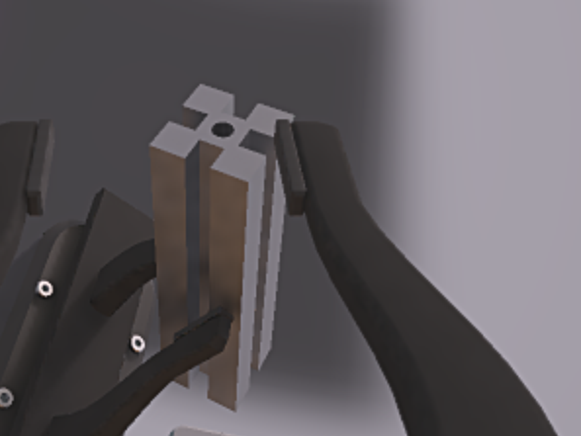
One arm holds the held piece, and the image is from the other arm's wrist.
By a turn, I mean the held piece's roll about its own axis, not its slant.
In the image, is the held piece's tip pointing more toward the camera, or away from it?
Toward

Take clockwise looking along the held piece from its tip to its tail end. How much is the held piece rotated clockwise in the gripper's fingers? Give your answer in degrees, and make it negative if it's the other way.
18.4

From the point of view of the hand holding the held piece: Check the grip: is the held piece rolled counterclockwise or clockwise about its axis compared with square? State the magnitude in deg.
18.4 deg counterclockwise

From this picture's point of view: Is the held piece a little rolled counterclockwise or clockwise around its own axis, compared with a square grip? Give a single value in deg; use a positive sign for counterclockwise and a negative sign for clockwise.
-18.4

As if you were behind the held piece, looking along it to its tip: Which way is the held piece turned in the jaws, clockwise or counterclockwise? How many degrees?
18.4 deg counterclockwise
